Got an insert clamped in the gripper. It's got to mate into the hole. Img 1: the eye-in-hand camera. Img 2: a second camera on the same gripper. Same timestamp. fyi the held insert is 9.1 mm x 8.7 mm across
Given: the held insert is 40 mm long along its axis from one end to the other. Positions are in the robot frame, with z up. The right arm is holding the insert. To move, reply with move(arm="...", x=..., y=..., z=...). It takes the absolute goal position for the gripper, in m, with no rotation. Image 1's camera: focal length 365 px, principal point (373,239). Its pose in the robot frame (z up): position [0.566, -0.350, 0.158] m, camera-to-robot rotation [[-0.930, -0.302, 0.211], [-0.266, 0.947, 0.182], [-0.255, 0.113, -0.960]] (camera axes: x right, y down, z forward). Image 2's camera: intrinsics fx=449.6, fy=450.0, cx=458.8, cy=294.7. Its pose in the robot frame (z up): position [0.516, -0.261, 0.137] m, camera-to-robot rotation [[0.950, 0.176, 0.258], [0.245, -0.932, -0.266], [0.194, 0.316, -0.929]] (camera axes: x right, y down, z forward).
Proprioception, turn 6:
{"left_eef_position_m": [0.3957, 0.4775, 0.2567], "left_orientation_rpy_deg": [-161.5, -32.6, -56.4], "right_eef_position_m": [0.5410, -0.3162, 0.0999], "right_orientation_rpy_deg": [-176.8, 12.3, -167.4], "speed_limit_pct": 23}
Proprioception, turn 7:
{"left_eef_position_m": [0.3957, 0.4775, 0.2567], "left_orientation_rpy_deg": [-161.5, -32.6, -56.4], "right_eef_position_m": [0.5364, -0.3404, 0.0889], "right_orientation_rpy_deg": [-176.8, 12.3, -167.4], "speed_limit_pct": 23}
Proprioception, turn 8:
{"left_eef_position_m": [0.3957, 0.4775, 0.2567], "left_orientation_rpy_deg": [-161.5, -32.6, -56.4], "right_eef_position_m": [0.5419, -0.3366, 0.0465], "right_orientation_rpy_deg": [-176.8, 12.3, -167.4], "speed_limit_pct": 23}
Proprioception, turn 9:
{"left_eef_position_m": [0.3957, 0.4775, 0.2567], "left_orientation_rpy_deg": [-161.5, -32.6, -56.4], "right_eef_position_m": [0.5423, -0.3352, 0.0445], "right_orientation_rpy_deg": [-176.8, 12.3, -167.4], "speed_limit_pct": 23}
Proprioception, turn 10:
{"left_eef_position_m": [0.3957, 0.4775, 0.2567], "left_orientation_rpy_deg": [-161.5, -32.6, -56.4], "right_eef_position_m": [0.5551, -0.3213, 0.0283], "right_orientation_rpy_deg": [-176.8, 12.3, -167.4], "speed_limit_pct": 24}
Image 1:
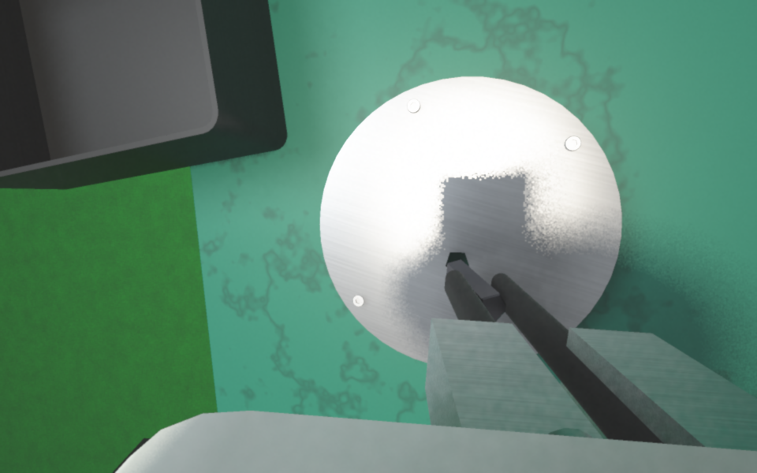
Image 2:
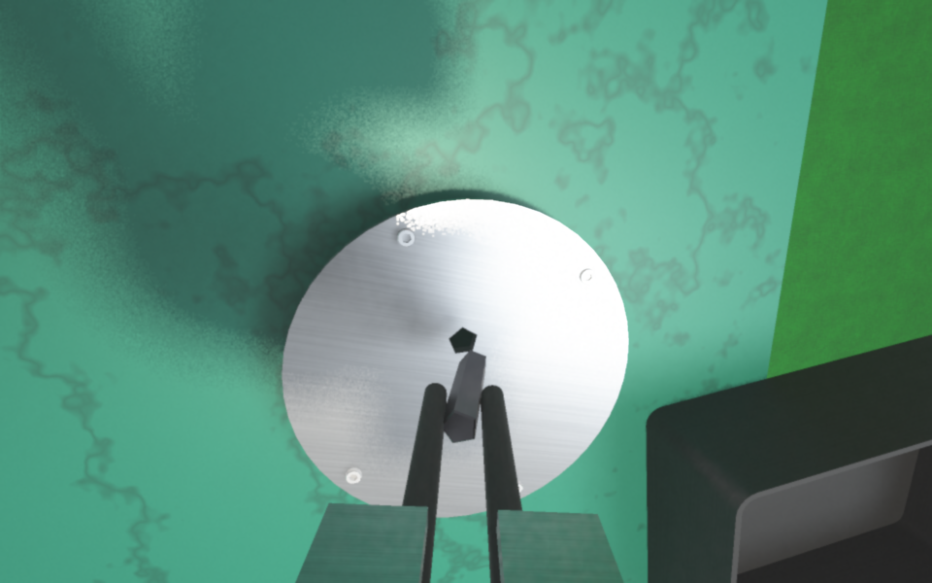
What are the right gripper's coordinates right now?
[0.5551, -0.3213, 0.0283]
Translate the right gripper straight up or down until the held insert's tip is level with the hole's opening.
move(arm="right", x=0.5551, y=-0.3213, z=0.0109)
